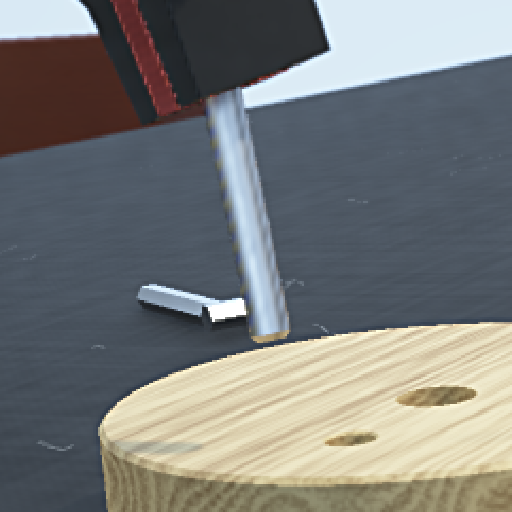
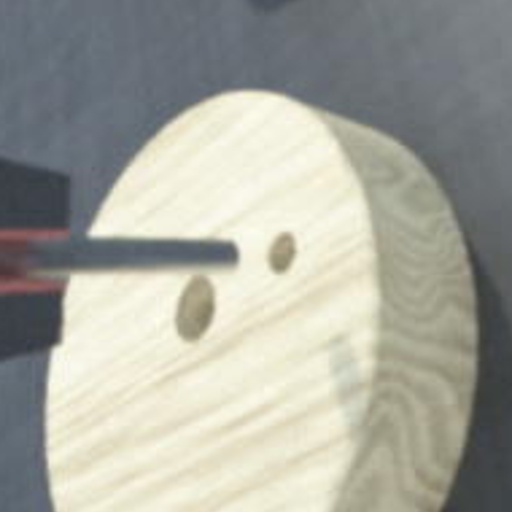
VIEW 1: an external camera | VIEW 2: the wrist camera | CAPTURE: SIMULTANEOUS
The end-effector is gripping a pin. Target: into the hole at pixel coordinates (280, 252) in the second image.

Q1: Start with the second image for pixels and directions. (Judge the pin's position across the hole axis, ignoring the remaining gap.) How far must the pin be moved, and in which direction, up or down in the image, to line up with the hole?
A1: 2.0 mm up
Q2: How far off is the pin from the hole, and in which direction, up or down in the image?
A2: 2.0 mm down
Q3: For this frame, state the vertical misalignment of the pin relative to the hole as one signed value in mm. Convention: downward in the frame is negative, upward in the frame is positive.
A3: -2.0 mm
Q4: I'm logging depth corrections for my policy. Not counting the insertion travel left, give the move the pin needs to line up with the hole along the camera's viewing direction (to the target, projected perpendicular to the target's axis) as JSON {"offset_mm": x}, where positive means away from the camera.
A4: {"offset_mm": 7.1}
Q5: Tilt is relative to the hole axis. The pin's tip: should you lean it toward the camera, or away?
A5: toward
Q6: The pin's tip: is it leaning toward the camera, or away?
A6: away
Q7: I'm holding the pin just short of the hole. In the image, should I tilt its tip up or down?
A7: Down
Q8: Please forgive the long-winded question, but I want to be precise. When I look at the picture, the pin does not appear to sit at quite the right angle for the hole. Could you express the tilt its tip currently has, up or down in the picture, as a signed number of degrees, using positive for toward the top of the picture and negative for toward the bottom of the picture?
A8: +12°
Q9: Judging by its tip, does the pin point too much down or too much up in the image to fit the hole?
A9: up
